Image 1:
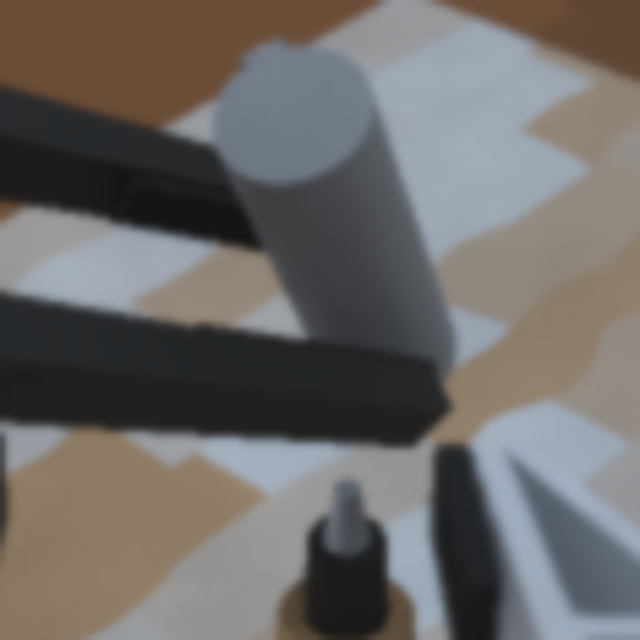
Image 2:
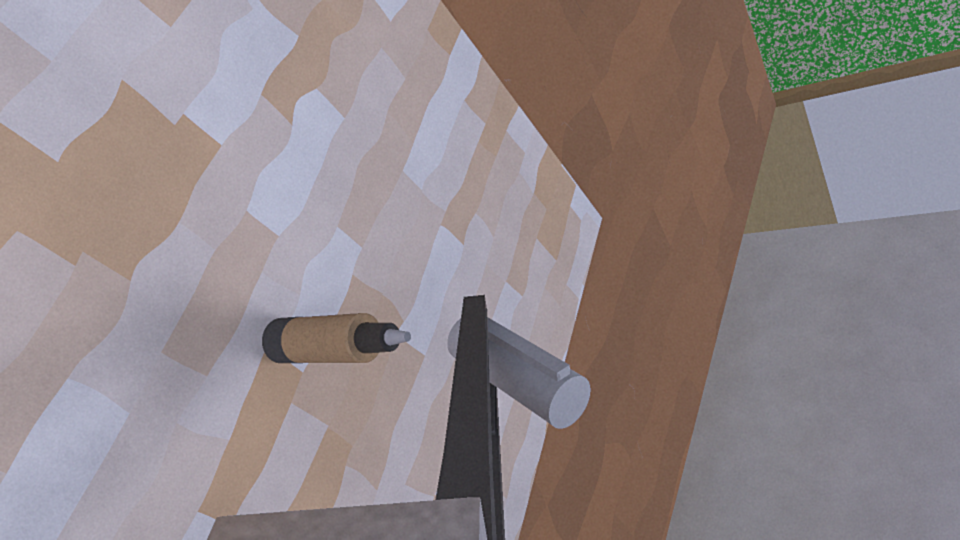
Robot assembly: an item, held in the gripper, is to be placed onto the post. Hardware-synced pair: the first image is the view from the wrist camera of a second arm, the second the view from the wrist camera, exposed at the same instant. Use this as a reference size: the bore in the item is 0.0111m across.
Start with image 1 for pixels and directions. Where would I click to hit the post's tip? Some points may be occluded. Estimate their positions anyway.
(347, 488)
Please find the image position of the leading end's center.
(389, 352)
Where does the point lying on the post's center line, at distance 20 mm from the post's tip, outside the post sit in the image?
(348, 334)
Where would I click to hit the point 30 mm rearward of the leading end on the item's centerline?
(319, 180)
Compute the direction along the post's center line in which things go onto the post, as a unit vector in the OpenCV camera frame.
[0.01, 0.79, 0.62]
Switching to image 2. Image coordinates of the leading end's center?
(466, 336)
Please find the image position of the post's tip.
(407, 336)
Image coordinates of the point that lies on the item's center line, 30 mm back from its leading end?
(541, 384)
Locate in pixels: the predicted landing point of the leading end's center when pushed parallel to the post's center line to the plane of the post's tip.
(417, 337)
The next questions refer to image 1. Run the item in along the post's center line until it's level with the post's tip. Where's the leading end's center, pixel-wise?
(385, 495)
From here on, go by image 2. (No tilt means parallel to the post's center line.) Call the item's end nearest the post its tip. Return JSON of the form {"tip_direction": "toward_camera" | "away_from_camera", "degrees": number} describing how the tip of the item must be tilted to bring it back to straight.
{"tip_direction": "toward_camera", "degrees": 10}
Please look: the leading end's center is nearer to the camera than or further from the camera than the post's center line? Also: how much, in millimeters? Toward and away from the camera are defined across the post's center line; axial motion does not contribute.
further, 4.1 mm
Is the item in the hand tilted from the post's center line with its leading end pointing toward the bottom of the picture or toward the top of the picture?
up
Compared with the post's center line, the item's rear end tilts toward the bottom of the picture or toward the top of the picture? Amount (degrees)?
down, 24 deg
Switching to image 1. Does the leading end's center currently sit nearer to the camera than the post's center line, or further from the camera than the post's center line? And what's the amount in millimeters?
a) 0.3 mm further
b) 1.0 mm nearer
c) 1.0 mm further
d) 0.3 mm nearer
b
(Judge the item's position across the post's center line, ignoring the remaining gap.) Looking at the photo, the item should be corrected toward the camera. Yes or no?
No
